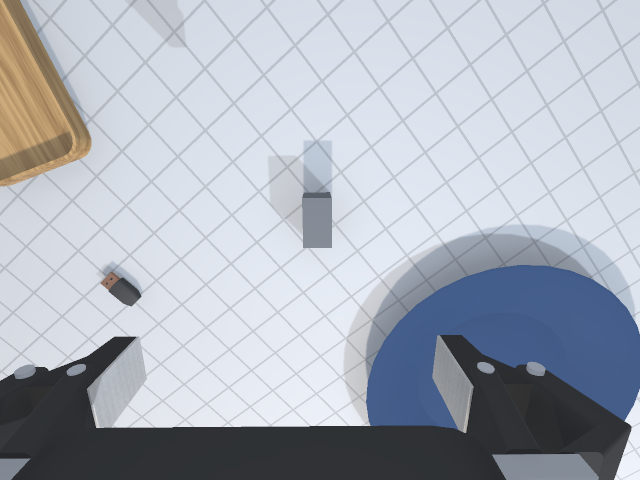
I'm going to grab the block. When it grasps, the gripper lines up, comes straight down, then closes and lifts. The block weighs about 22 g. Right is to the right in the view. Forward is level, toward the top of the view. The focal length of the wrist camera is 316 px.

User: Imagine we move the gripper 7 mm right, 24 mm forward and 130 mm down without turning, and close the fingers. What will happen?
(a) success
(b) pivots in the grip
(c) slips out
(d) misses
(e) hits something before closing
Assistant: a

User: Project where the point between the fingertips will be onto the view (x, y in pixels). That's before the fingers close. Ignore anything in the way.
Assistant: (312, 219)

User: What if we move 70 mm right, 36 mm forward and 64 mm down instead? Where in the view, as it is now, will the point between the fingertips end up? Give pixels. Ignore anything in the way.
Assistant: (428, 224)

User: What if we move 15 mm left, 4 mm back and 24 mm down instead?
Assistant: (260, 331)

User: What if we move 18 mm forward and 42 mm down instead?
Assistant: (295, 270)

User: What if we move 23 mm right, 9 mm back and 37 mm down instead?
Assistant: (343, 325)
